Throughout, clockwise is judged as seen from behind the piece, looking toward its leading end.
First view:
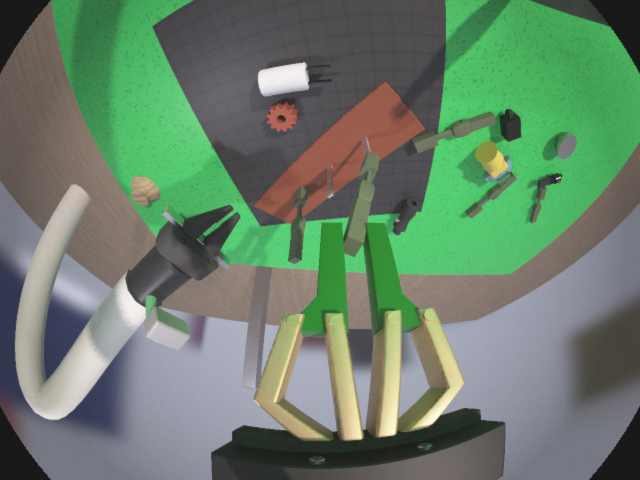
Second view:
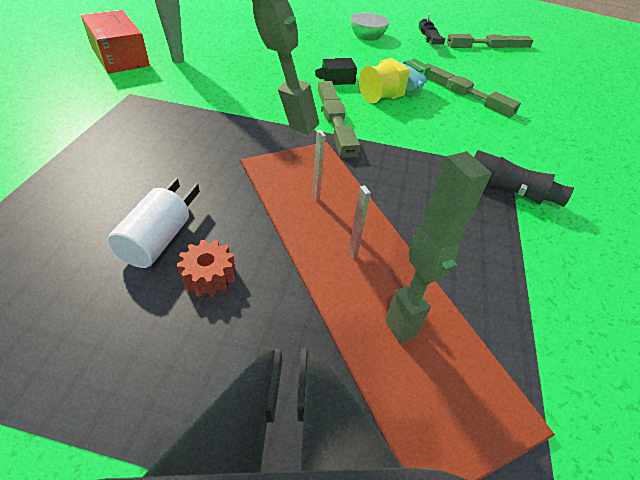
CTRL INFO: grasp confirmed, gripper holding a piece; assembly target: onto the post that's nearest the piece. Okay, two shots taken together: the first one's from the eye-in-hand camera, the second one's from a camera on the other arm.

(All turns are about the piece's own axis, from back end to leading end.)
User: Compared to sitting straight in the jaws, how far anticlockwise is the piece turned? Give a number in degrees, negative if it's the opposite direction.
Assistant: -15
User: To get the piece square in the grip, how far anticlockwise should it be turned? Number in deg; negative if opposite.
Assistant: 15
